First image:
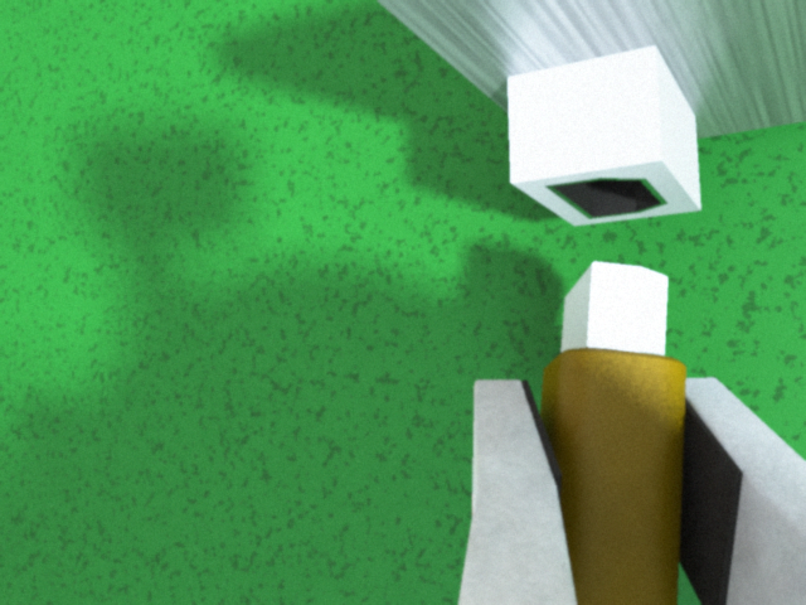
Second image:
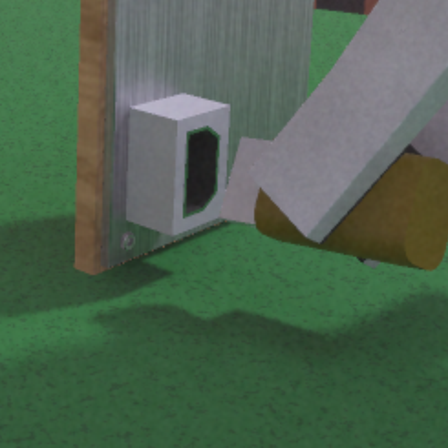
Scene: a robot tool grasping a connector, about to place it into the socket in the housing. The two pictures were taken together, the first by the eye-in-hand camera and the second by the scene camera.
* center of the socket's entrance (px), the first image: (612,197)
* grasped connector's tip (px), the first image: (615,283)
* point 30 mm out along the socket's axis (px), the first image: (622,418)
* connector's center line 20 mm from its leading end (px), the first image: (606,432)
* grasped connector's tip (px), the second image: (243,182)
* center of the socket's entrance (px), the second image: (201,169)
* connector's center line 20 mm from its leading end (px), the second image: (314,194)
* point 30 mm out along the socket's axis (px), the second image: (311,202)
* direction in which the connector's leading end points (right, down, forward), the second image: [-0.74, -0.07, 0.67]
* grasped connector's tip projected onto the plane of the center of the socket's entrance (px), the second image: (201,170)
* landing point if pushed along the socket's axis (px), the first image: (611,198)
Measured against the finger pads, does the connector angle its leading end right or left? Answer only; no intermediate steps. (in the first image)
right
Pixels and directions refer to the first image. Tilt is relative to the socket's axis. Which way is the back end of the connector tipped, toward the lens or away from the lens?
Toward the lens
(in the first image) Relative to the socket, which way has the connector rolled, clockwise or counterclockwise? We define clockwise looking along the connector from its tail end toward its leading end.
clockwise
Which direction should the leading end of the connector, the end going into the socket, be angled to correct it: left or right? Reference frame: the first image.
left
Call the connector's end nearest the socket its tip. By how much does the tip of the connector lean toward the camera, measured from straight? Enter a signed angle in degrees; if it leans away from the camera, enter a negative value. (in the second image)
-7°
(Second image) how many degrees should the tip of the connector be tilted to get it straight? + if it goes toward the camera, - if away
+7°
